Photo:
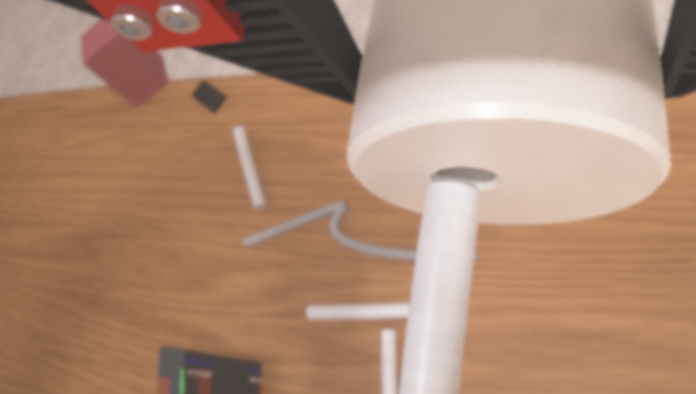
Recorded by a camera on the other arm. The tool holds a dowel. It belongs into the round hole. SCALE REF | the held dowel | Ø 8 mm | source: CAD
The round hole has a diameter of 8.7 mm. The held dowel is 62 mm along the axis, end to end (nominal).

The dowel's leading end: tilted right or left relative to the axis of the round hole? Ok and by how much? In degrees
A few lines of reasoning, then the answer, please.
Leading end at [455, 186]
20 mm back along its center line: [436, 324]
If it were straight, that would be at [450, 325]
The difference has a component of 13.5 px left
At about 7.29 px/mm, that's 13.5 / 7.29 = 1.9 mm
Its rear end leans asin(1.9 / 20) = 5° that way, so its leading end points right
Final answer: Right, 5°
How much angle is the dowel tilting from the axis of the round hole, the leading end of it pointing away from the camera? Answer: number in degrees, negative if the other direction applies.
-1
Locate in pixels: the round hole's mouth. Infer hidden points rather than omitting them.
[466, 179]
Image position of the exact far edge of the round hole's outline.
[465, 189]
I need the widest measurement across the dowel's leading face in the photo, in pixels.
45 px
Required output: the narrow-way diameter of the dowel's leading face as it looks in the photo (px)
13 px
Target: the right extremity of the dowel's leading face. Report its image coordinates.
[477, 189]
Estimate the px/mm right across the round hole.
7.0
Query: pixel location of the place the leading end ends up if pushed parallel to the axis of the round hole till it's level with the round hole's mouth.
[455, 183]
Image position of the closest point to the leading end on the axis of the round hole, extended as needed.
[466, 182]
